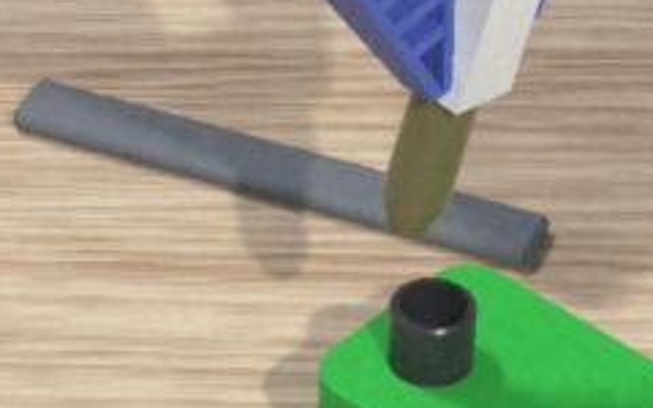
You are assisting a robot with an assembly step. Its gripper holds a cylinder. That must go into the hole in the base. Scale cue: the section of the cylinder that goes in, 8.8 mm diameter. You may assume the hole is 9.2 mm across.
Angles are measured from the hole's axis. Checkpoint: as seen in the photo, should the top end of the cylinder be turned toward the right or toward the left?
left
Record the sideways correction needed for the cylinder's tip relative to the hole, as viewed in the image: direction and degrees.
Right, 12°
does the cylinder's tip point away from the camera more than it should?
no
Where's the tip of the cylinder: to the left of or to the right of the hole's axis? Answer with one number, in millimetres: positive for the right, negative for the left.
-4.3
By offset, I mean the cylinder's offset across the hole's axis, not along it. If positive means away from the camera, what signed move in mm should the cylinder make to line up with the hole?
+1.3 mm
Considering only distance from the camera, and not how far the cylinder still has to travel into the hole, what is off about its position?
It is too close to the camera
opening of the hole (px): (433, 303)
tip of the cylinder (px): (404, 228)
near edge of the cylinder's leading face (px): (404, 239)
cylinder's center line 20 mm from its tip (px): (445, 98)
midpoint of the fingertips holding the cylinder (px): (472, 51)
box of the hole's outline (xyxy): [398, 281, 468, 325]
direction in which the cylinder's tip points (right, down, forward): [-0.27, 0.71, 0.65]
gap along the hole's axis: 13.3 mm
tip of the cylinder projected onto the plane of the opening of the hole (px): (400, 308)
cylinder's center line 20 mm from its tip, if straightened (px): (410, 101)
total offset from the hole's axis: 4.5 mm
